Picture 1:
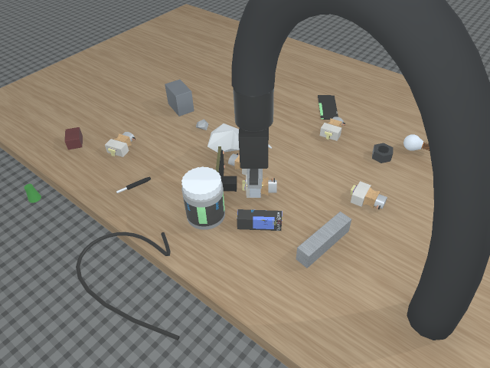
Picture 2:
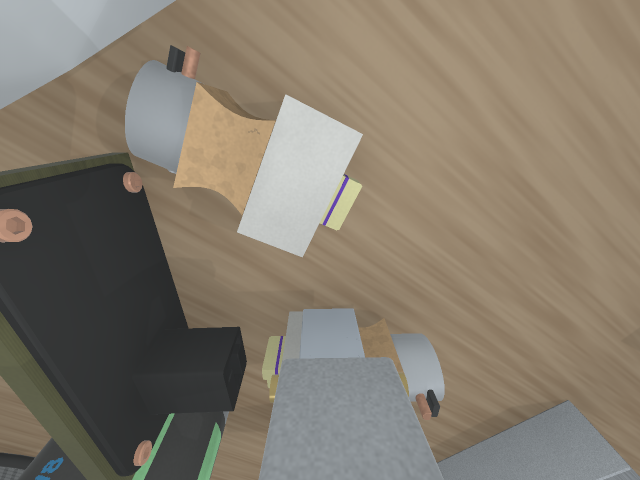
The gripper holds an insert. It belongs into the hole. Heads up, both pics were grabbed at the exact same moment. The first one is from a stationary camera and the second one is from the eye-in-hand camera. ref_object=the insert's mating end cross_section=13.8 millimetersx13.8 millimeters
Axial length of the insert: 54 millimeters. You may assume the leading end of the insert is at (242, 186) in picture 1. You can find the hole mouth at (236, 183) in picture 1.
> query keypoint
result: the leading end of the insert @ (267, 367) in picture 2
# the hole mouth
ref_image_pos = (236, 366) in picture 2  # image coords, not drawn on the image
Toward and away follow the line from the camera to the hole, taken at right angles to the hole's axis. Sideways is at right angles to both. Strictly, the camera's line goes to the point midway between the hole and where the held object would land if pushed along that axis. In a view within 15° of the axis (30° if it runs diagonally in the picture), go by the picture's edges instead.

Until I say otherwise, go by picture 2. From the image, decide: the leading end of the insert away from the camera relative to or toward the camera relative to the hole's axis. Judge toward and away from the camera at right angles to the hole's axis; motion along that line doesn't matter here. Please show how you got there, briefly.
Picture 2: tip at (267, 367), hole at (236, 366)
Picture 1: tip at (242, 186), hole at (236, 183)
Let g be the gap along the axis, d the offset away from picture 2's camera, and s the offset downward in picture 2
s ≈ 0.4 mm
In picture 2 it looks 9.9 mm out along the axis: 0.96 g + 0.28 d = 9.9
In picture 1 it looks 3.8 mm across the axis (down is positive): 0.99 d - 0.12 s = 3.8
Solving: g = 9.2 mm, d = 3.9 mm
Answer: away
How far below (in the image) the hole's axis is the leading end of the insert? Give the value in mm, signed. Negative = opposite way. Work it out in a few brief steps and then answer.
Tip at (267, 367), hole at (236, 366)
Gap along the axis ≈ 9.2 mm
Pushed straight in, it lands at (239, 368)
Its miss has a component of 1.4 px down in the image
Scale that way ≈ 3.41 px/mm
Offset = 1.4 / 3.41 = 0.4 mm
Answer: 0.4
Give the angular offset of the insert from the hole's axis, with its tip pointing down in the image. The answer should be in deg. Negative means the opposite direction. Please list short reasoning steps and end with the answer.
Tip at (267, 367)
50 mm back along its center line: (415, 364)
If it were straight, that would be at (415, 361)
The difference has a component of 3.1 px down in the image
At about 3.33 px/mm, that's 3.1 / 3.33 = 0.9 mm
Its rear end leans asin(0.9 / 50) = 1° that way, so its tip points up in the image
Answer: -1
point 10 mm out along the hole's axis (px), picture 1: (242, 183)
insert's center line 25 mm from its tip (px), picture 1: (258, 186)
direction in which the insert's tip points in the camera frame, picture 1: [-1.00, -0.01, 0.05]
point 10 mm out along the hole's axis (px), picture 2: (267, 365)
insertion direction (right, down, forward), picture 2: [-1.00, 0.03, -0.02]
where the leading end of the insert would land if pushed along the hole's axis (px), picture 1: (236, 186)
